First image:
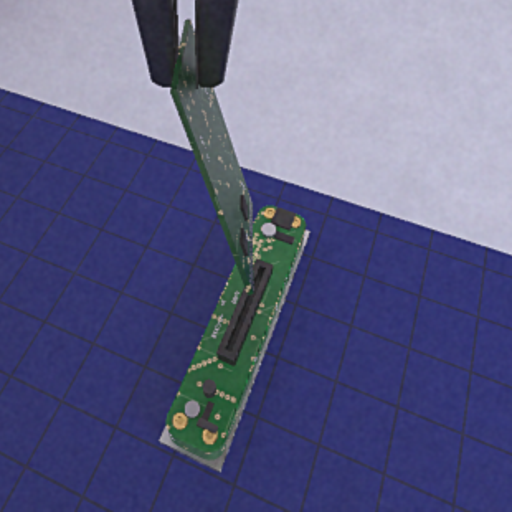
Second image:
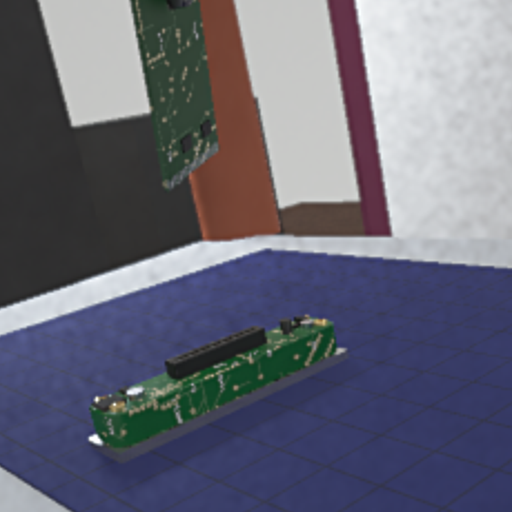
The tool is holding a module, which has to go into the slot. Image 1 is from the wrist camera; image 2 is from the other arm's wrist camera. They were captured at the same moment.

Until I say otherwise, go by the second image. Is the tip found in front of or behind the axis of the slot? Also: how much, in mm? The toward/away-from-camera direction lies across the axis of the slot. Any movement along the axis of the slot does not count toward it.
8 mm behind
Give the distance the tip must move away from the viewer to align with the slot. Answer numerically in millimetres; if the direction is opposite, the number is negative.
-8
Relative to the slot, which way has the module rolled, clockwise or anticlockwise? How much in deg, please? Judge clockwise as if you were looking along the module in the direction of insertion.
23° anticlockwise
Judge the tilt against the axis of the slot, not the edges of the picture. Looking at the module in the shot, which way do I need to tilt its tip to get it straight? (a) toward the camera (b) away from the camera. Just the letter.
a
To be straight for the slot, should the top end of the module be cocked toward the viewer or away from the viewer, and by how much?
Away from the viewer, 21°
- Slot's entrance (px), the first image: (246, 306)
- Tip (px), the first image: (250, 245)
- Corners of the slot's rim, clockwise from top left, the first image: (260, 265), (265, 267), (231, 350), (225, 348)
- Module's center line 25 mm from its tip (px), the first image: (228, 185)
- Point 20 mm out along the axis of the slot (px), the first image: (247, 284)
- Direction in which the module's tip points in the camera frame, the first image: [0.28, 0.80, 0.52]
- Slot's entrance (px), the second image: (215, 343)
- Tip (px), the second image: (193, 169)
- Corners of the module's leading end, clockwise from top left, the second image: (164, 191), (216, 149), (219, 150), (168, 191)
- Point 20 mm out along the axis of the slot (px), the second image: (204, 295)
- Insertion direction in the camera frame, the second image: [0.15, 0.94, 0.31]
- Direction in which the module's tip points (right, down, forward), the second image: [0.00, 0.79, 0.62]
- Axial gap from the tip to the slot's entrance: 68 mm
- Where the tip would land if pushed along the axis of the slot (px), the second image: (230, 334)
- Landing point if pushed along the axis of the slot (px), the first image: (245, 330)
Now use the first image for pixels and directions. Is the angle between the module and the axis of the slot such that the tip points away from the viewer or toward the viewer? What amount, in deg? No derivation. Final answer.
14° toward
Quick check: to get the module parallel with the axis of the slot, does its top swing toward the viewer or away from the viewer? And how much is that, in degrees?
14° toward
